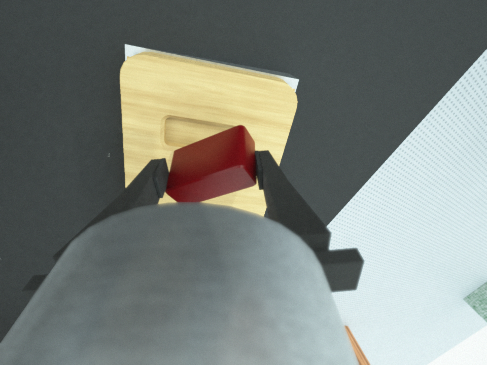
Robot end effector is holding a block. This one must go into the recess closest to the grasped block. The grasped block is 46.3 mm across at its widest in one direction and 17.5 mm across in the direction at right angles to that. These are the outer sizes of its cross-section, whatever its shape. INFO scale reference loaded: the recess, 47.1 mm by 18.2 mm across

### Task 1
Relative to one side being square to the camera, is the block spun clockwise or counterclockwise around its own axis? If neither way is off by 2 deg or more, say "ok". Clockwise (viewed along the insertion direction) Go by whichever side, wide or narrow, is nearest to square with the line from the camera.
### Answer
counterclockwise

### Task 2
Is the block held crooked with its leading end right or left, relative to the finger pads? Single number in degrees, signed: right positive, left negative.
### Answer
4

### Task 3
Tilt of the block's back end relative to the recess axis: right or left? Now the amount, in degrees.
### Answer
1 deg left

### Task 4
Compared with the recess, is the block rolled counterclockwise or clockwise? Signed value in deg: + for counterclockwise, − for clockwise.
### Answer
38
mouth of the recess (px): (203, 138)
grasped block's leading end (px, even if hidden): (213, 147)

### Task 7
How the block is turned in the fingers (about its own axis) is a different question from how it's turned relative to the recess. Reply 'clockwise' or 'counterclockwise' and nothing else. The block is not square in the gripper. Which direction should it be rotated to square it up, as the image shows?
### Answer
clockwise

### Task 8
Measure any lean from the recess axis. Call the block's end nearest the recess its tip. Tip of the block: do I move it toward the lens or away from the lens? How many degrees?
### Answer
Away from the lens, 20°

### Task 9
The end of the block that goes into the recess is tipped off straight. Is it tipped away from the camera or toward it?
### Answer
toward
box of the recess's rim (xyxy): [163, 117, 243, 156]
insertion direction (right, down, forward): [-0.08, -0.54, 0.84]
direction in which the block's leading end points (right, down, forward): [-0.01, -0.80, 0.60]
